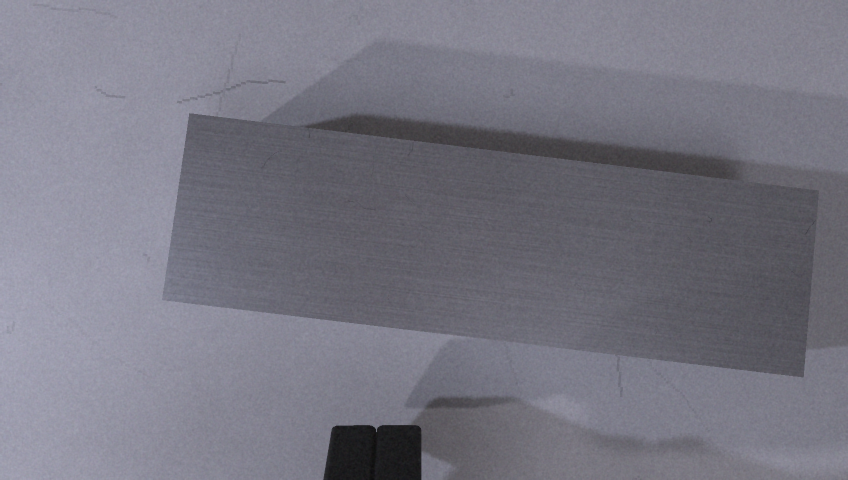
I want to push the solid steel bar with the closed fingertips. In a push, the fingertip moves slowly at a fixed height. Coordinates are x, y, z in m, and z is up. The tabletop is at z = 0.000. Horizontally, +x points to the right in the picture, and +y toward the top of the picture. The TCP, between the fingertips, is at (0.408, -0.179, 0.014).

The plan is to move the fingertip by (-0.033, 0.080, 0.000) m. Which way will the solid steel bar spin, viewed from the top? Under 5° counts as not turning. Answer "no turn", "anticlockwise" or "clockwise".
clockwise

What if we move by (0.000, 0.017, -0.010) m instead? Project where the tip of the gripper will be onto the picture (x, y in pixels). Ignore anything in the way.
(380, 364)

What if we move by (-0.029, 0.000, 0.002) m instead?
(255, 445)
